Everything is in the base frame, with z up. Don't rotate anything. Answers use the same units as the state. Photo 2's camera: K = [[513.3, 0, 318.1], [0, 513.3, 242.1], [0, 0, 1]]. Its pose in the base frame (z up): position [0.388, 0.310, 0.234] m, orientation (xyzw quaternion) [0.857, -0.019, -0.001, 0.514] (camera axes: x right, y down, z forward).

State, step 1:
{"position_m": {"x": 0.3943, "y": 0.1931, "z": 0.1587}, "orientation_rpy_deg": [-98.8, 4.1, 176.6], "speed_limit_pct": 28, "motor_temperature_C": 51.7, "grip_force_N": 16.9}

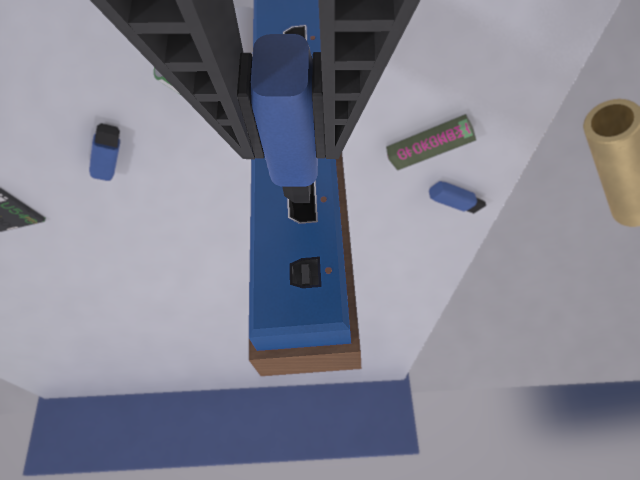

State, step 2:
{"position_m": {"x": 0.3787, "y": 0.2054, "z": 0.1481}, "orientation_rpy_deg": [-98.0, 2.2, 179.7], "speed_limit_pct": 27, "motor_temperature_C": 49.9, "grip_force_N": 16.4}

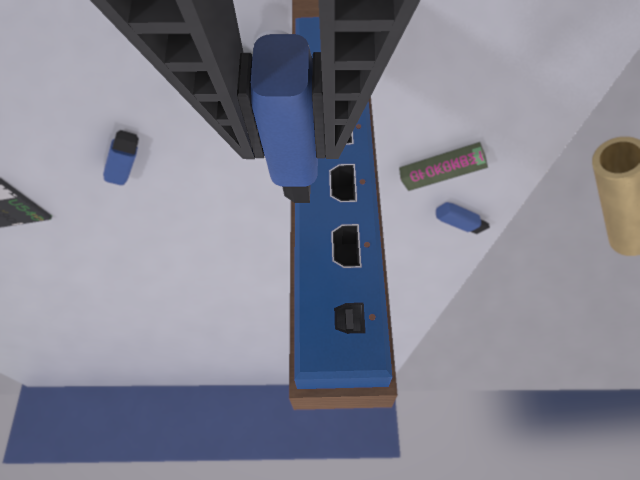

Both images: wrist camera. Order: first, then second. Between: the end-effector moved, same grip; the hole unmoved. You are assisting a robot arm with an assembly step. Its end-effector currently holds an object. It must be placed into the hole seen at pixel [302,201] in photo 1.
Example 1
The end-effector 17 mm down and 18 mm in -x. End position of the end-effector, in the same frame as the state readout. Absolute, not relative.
{"x": 0.3607, "y": 0.2054, "z": 0.1311}
